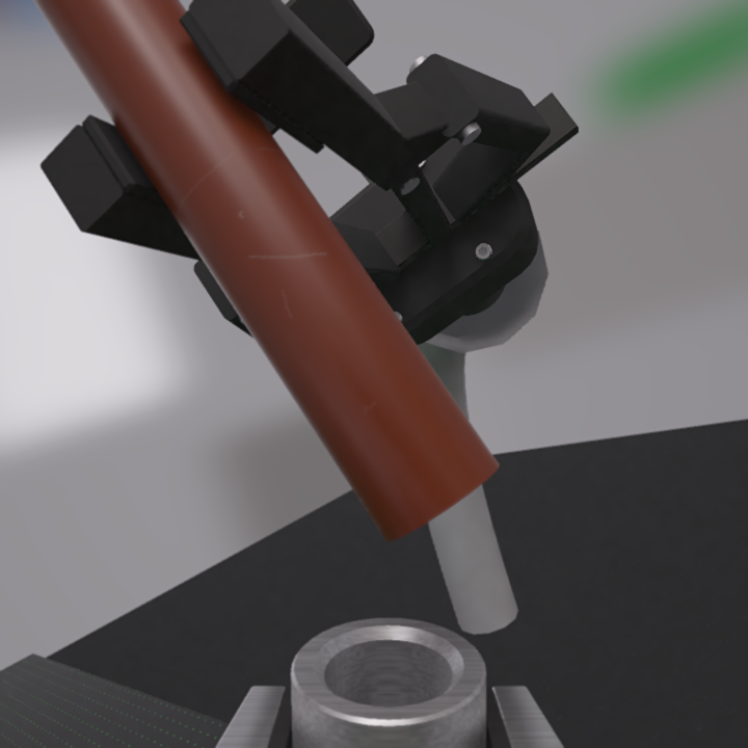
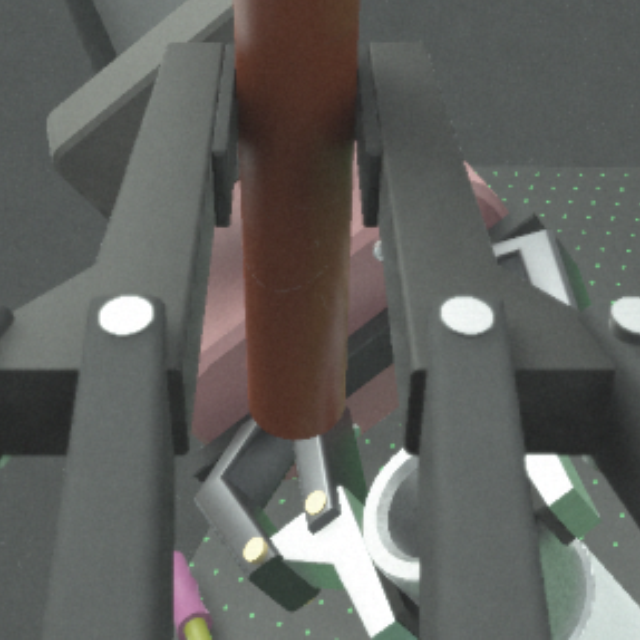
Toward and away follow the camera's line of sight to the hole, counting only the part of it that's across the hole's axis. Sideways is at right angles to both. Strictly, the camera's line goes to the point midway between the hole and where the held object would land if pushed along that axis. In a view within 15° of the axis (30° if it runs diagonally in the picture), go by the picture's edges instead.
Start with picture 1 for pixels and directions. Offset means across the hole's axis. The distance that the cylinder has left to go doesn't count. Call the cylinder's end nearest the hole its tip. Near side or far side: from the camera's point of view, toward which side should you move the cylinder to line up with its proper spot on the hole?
Far side
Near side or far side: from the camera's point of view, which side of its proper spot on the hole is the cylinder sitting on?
Near side
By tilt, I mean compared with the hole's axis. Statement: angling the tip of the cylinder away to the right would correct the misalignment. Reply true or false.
false
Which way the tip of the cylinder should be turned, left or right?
It should be turned to the left.
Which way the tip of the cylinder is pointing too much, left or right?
It points too much to the right.
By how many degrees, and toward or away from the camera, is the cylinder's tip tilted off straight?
9.3 degrees, toward the camera.
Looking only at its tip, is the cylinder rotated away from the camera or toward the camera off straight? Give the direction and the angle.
Toward the camera, 9.3°
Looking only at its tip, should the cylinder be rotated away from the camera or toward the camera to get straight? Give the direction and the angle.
Away from the camera, 9.3°
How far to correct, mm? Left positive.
7 mm
